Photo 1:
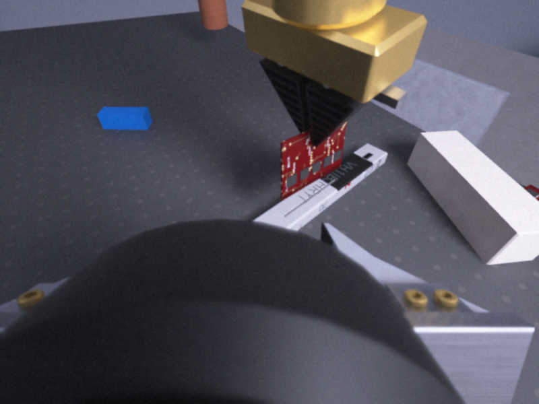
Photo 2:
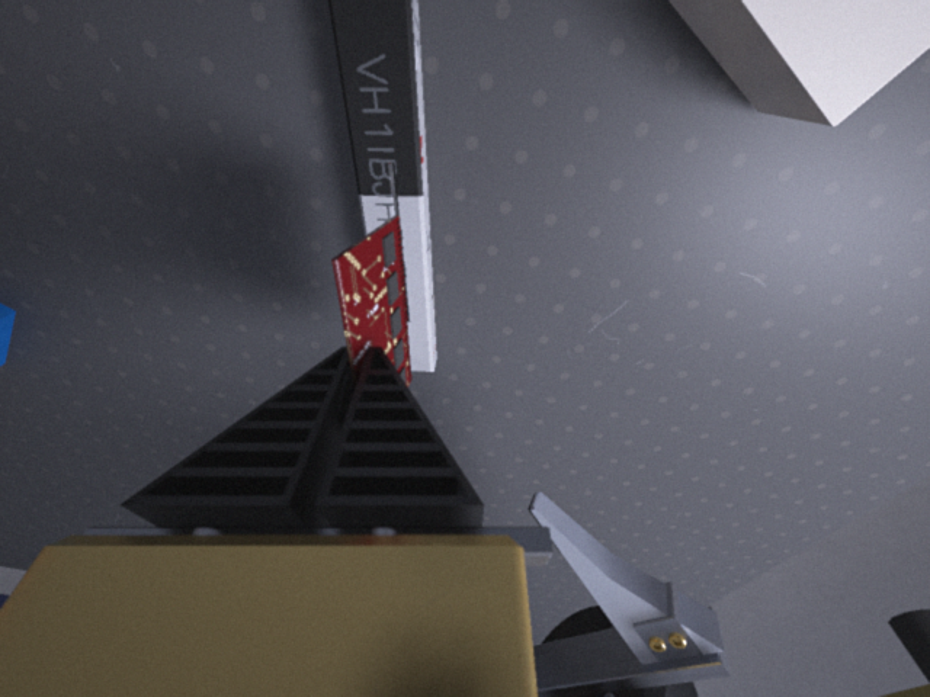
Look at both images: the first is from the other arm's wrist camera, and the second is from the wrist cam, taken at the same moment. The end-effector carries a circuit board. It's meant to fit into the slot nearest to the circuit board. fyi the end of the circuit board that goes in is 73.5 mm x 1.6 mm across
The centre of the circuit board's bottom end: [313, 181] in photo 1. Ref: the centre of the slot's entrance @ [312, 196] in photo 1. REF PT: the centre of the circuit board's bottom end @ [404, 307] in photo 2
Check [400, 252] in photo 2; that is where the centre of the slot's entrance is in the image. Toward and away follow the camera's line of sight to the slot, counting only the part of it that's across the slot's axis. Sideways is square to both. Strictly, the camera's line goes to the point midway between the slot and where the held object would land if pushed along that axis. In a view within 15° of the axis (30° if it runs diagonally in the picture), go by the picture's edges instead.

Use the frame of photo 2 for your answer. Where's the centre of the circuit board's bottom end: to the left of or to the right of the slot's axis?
Right

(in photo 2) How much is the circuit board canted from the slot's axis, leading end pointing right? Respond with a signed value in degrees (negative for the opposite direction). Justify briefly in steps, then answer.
Leading end at [404, 307]
30 mm back along its center line: [376, 346]
If it were straight, that would be at [387, 352]
The difference has a component of 12.9 px left
At about 2.97 px/mm, that's 12.9 / 2.97 = 4.3 mm
Its tail end leans asin(4.3 / 30) = 8° that way, so its leading end points right
=> 8

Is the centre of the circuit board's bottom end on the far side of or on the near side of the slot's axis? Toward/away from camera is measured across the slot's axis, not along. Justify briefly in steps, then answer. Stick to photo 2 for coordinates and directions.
Photo 2: leading end at [404, 307], slot at [400, 252]
Photo 1: leading end at [313, 181], slot at [312, 196]
Let g be the gap along the axis, d the offset away from photo 2's camera, and s the offset to the right in photo 2
s ≈ 11.1 mm
In photo 2 it looks 18.5 mm out along the axis: 0.44 g + 0.89 d - 0.06 s = 18.5
In photo 1 it looks 11.5 mm out along the axis: 0.73 g - 0.34 d - 0.59 s = 11.5
Solving: g = 28.2 mm, d = 7.6 mm
=> Far side
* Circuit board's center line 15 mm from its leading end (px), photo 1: [314, 166]
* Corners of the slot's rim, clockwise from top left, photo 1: [284, 214], [334, 178], [336, 179], [286, 216]
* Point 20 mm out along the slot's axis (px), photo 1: [314, 179]
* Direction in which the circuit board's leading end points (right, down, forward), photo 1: [0.03, 0.81, 0.59]
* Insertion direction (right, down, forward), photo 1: [-0.01, 0.72, 0.70]
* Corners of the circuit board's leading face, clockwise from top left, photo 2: [396, 219], [400, 219], [411, 376], [408, 376]
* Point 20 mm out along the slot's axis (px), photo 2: [390, 271]
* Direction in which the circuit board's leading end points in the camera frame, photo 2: [0.20, -0.53, 0.83]
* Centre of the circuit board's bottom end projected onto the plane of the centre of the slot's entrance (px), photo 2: [416, 276]
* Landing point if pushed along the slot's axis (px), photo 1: [309, 205]
